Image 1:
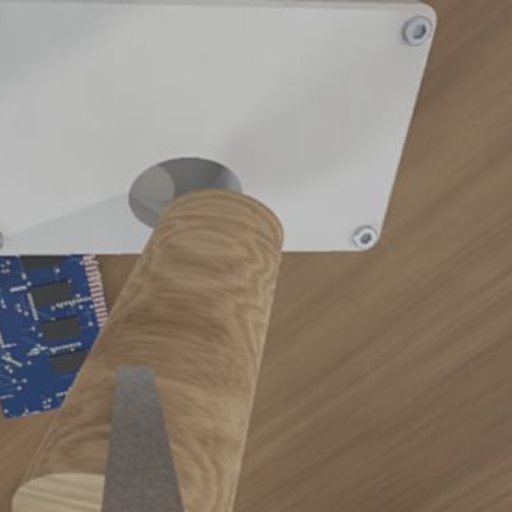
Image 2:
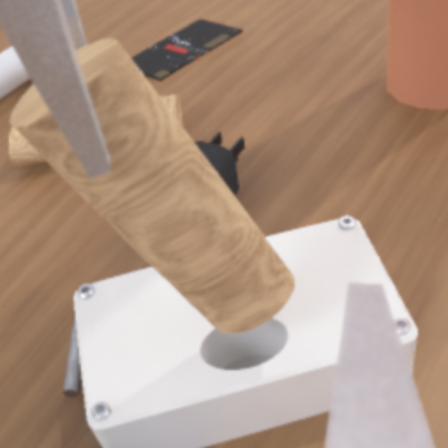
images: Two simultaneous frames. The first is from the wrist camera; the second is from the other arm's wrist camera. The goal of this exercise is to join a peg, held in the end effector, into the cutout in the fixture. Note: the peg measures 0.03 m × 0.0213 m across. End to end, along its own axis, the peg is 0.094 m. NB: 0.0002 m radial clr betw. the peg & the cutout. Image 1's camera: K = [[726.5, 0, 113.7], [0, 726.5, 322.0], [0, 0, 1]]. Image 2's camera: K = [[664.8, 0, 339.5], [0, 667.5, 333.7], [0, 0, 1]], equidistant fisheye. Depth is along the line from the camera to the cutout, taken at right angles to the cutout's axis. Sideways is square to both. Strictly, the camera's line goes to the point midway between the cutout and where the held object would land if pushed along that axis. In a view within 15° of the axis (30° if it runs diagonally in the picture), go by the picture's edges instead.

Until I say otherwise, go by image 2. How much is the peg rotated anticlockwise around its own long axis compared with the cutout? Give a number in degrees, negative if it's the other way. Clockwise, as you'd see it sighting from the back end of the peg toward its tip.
0

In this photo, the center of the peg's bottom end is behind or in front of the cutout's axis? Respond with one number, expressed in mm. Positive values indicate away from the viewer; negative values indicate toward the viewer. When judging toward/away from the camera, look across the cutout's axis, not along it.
0

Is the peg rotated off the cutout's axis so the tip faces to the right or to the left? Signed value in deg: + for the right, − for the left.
21

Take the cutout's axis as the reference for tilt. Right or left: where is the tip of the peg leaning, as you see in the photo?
right

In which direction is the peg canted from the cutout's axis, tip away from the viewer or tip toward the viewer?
Away

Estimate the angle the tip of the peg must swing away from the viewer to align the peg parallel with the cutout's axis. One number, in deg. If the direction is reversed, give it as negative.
-4
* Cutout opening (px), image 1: (185, 196)
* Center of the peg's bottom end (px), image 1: (221, 230)
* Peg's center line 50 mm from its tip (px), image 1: (179, 348)
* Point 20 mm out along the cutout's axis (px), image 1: (200, 230)
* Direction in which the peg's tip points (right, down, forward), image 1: [0.27, -0.54, 0.80]
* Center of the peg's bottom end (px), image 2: (252, 299)
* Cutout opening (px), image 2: (244, 342)
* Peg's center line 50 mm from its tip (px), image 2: (166, 201)
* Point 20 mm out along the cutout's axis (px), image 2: (236, 302)
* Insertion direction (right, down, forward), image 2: [0.01, 0.62, 0.78]
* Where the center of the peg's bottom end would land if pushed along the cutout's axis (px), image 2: (258, 338)
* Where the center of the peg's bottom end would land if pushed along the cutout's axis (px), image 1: (204, 197)
